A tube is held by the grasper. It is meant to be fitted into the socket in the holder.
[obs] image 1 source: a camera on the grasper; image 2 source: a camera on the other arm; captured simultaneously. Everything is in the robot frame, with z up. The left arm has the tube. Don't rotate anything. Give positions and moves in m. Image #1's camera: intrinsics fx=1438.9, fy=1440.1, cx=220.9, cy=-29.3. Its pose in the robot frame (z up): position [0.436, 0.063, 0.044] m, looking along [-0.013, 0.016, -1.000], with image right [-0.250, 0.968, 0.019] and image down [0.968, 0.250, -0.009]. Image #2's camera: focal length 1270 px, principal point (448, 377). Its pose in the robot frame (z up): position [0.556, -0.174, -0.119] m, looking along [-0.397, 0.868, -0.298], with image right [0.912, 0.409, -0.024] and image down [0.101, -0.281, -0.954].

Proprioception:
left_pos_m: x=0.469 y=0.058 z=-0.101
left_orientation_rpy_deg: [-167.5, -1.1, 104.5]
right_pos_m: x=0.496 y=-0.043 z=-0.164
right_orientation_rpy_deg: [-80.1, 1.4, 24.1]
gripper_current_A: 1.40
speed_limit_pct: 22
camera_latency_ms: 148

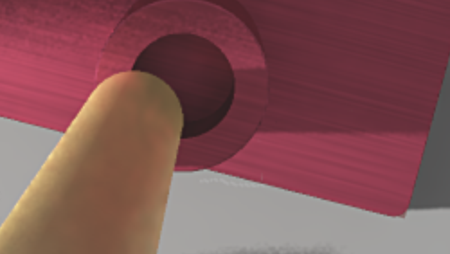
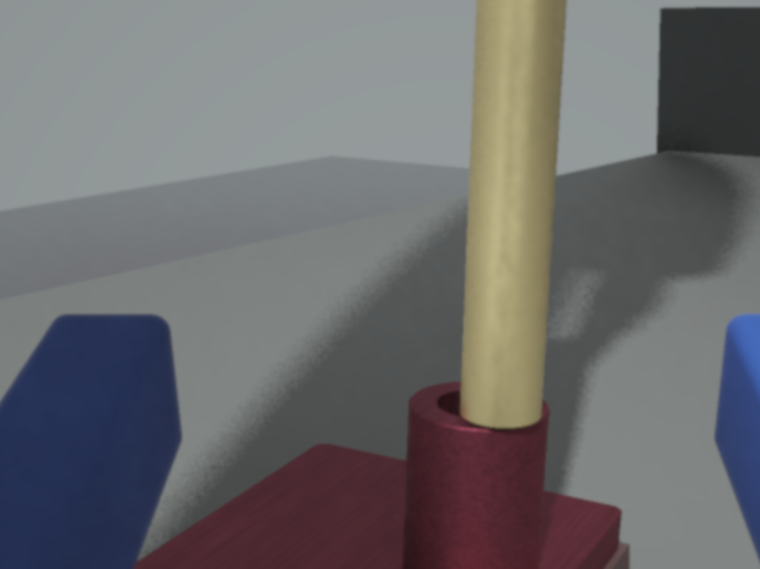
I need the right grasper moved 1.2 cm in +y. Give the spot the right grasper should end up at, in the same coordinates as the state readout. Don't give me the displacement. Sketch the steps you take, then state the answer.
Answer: Now at x=0.496 y=-0.043 z=-0.164
Move by x=0.000 y=0.012 z=0.000
x: 0.496 + 0.000 = 0.496
y: -0.043 + 0.012 = -0.031
z: -0.164 + 0.000 = -0.164
So: x=0.496 y=-0.031 z=-0.164
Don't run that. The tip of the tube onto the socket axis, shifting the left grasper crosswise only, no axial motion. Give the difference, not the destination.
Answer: x=-0.008 y=0.007 z=0.001
